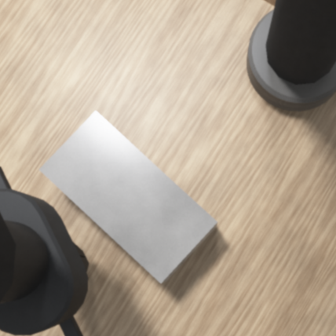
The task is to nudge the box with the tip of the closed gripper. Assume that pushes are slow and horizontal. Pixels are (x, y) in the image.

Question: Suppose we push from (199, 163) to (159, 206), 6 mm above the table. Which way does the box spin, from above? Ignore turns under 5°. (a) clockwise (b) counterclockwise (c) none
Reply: a
